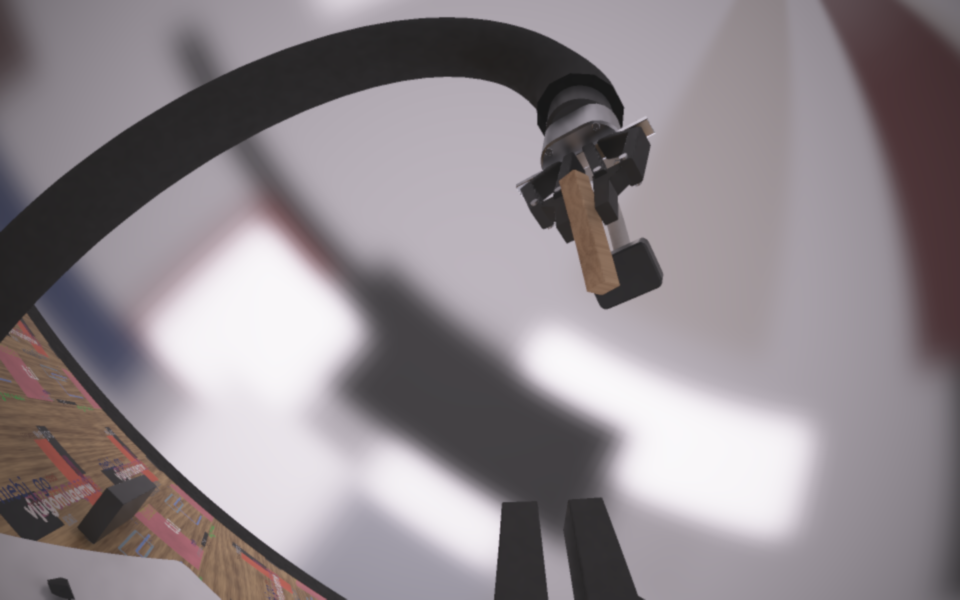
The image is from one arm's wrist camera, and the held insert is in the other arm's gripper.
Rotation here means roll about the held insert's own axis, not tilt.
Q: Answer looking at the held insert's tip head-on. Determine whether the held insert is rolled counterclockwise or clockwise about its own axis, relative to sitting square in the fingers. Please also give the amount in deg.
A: 20° counterclockwise
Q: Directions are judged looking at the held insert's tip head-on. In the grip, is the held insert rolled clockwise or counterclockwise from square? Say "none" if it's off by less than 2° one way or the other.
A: Counterclockwise
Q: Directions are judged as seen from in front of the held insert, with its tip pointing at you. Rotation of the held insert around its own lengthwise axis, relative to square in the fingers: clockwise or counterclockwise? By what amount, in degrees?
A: 20° counterclockwise
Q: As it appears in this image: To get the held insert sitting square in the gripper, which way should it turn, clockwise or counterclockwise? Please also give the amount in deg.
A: 20° clockwise
